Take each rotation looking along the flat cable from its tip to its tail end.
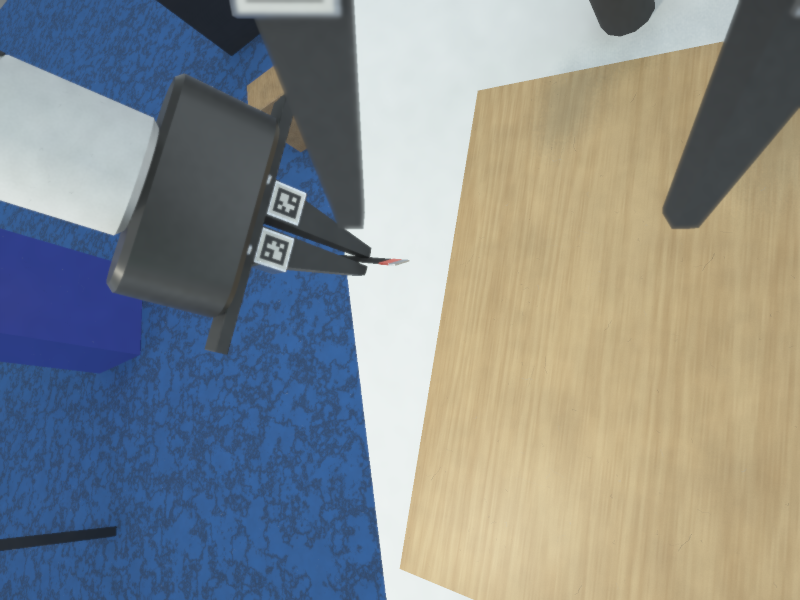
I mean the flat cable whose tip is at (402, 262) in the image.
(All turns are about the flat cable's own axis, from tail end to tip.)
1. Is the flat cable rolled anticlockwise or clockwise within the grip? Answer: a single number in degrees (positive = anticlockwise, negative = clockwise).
+27
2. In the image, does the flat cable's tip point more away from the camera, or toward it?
toward
